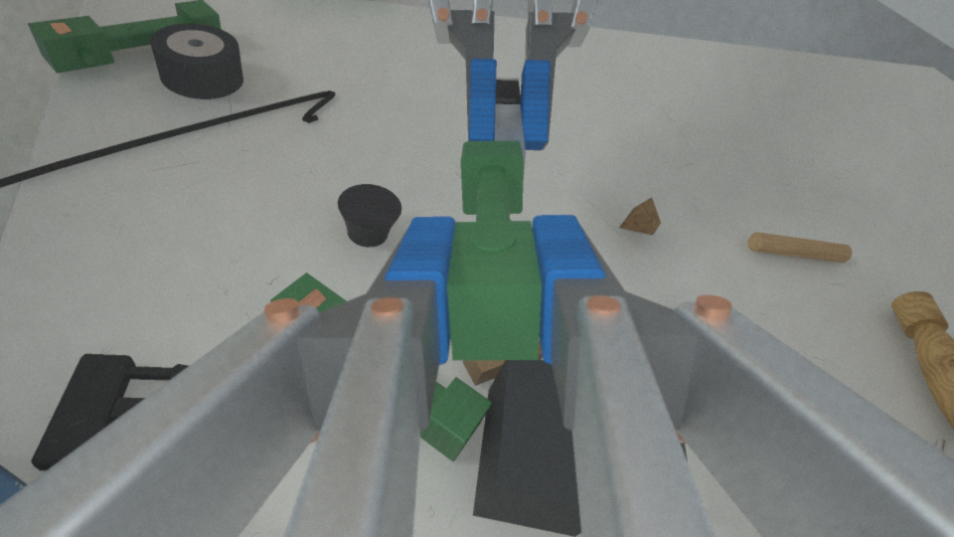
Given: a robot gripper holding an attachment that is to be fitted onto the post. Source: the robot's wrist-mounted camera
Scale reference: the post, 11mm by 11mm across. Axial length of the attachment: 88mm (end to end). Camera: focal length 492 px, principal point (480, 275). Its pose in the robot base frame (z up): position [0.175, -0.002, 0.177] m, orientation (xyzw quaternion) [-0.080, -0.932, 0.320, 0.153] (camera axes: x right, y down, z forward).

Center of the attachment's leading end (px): (492, 168)
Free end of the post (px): (509, 167)
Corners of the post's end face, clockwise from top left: (495, 153), (525, 154), (523, 181), (494, 180)
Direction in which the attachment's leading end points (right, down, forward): [0.01, -0.53, 0.85]
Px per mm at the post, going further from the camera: 2.4
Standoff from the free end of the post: 13 mm
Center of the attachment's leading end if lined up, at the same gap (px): (510, 185)
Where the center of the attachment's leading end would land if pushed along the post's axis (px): (491, 150)
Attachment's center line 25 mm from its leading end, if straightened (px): (492, 209)
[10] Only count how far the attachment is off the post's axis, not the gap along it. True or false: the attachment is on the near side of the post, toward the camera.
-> True
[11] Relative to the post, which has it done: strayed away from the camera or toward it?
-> toward
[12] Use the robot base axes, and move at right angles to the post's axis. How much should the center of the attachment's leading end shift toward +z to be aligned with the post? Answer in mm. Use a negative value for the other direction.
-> -5
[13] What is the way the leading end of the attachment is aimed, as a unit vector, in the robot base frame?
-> [-0.33, -0.89, -0.31]
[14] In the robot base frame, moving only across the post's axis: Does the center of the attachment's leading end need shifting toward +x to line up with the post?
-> No
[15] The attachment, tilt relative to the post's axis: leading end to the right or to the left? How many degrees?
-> 1° left
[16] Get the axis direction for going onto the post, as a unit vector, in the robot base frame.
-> [-0.30, -0.94, -0.16]
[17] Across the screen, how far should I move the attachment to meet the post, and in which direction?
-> 6 mm to the right
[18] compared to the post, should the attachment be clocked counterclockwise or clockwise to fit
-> clockwise
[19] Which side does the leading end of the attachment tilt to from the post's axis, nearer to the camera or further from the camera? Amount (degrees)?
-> 9° further
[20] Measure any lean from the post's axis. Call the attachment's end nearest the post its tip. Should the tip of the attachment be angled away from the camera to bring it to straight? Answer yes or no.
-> no
